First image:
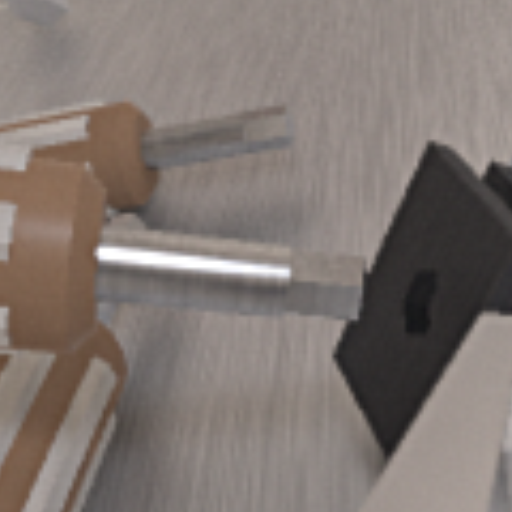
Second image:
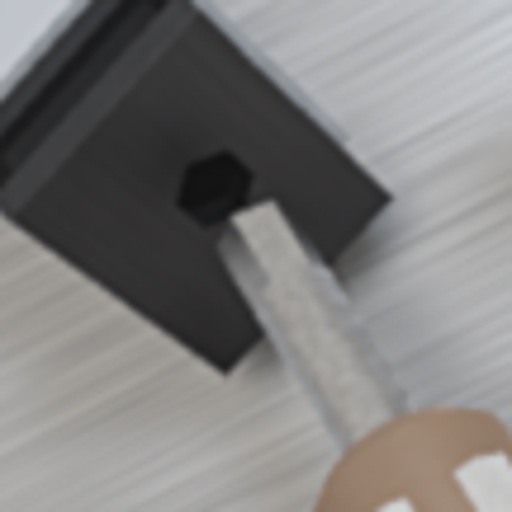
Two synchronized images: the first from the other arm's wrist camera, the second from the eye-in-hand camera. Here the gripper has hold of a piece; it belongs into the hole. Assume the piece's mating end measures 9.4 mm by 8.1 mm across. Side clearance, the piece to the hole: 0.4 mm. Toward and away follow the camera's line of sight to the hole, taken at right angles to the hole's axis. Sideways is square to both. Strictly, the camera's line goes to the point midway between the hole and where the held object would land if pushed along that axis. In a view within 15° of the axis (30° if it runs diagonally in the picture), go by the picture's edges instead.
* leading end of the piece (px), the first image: (360, 289)
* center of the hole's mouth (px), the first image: (421, 302)
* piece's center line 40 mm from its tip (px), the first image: (53, 257)
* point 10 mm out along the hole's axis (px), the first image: (356, 288)
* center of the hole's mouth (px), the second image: (215, 189)
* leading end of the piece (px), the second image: (253, 229)
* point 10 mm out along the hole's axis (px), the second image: (254, 233)
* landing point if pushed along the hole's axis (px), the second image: (216, 187)
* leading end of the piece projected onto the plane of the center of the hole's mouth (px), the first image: (421, 302)

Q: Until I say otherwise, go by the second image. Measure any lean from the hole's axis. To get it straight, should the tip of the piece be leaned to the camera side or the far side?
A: Lean it 14° to the far side.

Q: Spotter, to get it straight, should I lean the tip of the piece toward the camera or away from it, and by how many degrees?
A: Away from the camera, 14°

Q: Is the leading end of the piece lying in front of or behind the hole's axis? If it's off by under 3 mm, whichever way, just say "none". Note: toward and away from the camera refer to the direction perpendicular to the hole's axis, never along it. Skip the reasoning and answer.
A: none
